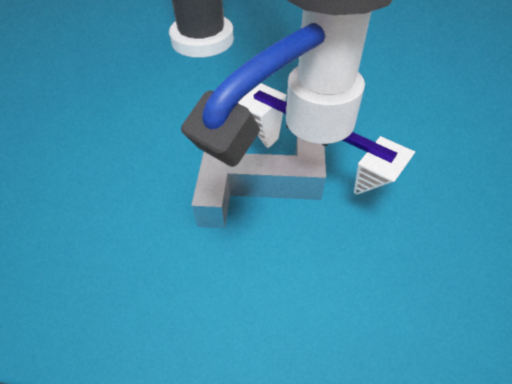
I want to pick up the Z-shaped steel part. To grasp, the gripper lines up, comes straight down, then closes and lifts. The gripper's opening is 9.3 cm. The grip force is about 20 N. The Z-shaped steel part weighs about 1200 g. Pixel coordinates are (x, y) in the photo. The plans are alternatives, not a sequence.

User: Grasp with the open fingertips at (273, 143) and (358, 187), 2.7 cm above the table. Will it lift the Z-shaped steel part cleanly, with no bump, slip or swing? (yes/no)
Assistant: no

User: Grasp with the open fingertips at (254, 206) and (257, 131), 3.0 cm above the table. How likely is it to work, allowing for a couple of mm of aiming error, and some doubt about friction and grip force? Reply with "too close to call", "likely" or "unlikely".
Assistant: likely

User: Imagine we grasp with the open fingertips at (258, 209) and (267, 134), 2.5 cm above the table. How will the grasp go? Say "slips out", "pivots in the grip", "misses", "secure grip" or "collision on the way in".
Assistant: secure grip

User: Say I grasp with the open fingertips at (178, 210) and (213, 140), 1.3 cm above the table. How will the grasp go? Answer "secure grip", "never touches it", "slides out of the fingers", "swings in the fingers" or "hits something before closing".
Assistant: slides out of the fingers

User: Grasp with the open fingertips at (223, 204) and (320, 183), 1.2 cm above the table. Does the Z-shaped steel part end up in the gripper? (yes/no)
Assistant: no

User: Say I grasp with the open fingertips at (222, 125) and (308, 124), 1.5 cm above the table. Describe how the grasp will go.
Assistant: The fingers miss it, and close on air.
